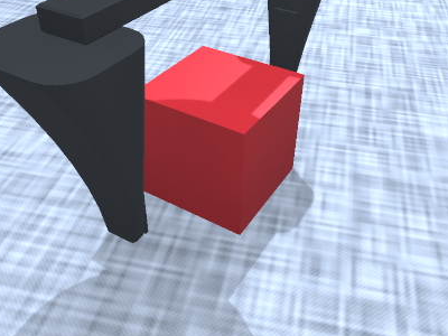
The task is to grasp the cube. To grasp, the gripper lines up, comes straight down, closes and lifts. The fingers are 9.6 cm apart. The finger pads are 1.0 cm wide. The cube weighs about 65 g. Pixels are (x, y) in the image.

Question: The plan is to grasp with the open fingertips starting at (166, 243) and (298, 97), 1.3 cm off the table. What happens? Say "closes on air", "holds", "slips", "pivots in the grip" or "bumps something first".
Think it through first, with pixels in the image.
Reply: Way in: clear.
The fingers overlap it by 2.8 cm from their tips.
Width at the pads: 4.1 cm
Once gripped, the pads press on it head-on.
Weight: about 65 g
Center of mass: (220, 134), 0.9 cm horizontally from the middle of where it's gripped
The pads can hold that.
Answer: holds
